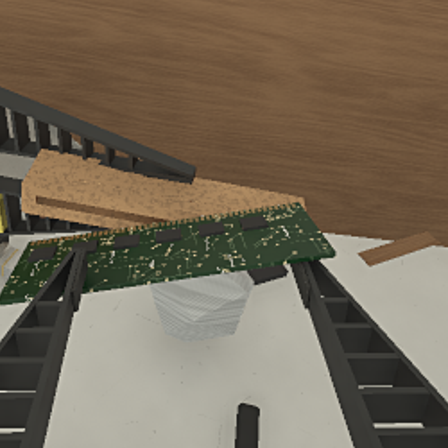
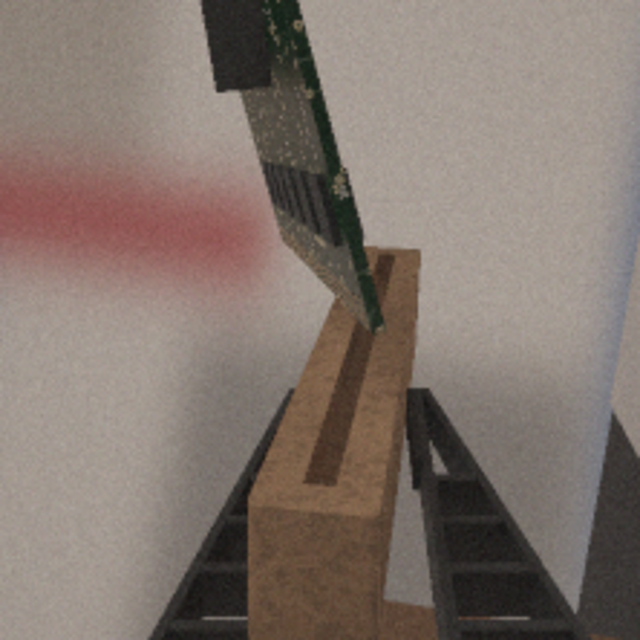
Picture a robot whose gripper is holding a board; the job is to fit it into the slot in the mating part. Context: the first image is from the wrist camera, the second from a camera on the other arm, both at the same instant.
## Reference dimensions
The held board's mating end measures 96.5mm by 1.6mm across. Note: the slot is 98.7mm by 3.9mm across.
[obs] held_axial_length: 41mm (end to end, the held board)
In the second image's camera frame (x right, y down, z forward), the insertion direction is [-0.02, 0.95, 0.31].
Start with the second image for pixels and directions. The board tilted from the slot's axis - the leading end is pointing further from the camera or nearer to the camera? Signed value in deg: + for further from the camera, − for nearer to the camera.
-6

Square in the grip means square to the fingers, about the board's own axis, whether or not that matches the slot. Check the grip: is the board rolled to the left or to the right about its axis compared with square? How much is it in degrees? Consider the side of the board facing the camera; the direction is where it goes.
8° right

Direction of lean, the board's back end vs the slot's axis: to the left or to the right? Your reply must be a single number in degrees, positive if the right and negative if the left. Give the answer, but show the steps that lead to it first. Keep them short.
Leading end at (317, 271)
20 mm back along its center line: (283, 152)
If it were straight, that would be at (319, 149)
The difference has a component of 35.9 px to the left
At about 6.29 px/mm, that's 35.9 / 6.29 = 5.7 mm
Its back end leans asin(5.7 / 20) = 17° that way, so its leading end points to the right
=> -17

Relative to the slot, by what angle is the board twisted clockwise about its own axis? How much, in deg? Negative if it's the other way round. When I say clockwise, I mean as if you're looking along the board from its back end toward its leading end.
-18

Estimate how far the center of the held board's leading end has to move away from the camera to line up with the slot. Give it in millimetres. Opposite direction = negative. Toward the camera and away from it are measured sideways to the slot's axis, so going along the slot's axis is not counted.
-0.2

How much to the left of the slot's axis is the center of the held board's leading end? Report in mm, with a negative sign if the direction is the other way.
8.1

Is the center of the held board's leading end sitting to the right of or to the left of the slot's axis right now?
left
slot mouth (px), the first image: (164, 223)
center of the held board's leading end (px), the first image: (163, 223)
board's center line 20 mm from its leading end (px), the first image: (164, 247)
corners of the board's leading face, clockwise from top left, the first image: (35, 240), (291, 202), (292, 207), (36, 244)
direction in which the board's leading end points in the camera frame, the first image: [-0.03, -0.31, 0.95]
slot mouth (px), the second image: (364, 332)
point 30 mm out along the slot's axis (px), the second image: (370, 153)
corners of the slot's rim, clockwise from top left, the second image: (378, 253), (395, 254), (336, 485), (303, 481)
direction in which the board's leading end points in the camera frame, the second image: [0.26, 0.94, 0.20]
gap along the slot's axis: 10.4 mm
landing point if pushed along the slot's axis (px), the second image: (316, 330)
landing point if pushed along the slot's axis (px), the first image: (166, 206)
